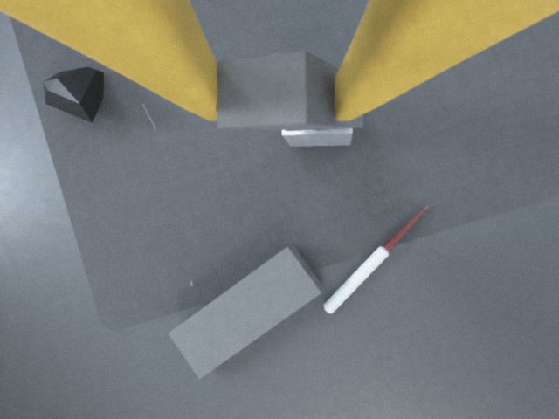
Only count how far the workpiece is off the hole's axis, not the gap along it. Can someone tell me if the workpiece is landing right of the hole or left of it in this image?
It's landing right of it.
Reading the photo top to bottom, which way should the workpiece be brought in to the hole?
Toward the top
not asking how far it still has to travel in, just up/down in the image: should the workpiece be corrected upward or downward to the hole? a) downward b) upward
b
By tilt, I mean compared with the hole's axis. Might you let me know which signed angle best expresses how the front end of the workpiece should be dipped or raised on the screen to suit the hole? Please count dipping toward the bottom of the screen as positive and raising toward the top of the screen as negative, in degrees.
+9°
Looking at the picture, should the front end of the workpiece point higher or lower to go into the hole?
lower
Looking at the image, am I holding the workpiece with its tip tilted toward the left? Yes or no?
No
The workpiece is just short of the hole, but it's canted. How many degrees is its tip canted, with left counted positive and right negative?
-15°
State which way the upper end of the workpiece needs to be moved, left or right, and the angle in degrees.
Right, 15 degrees
